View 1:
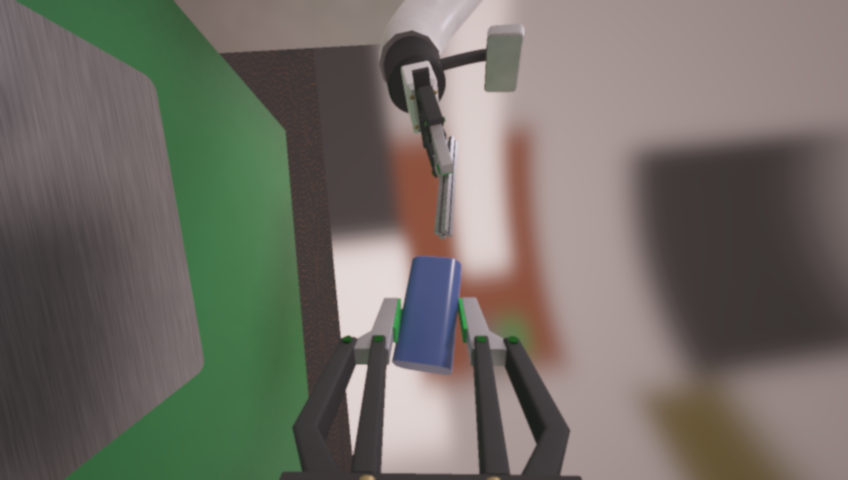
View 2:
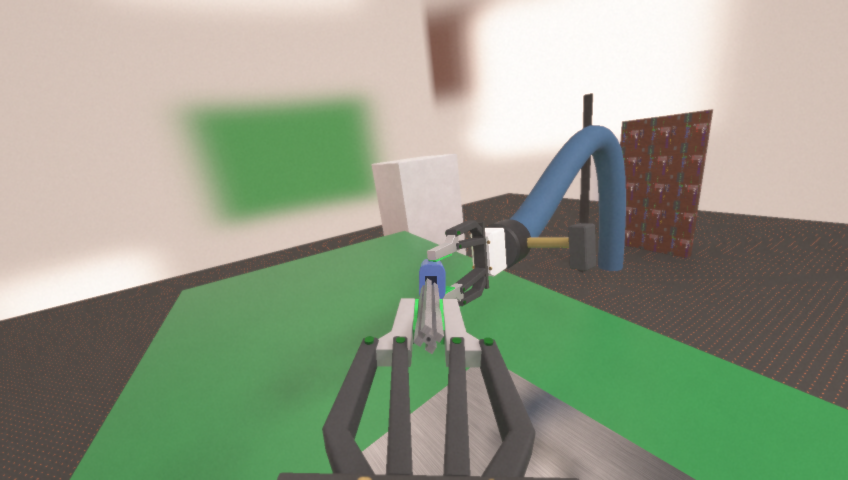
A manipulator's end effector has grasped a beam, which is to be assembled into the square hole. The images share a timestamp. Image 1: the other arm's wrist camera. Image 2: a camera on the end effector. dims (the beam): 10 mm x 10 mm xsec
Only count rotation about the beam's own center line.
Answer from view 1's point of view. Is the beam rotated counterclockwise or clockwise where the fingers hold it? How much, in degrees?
Counterclockwise, 32°
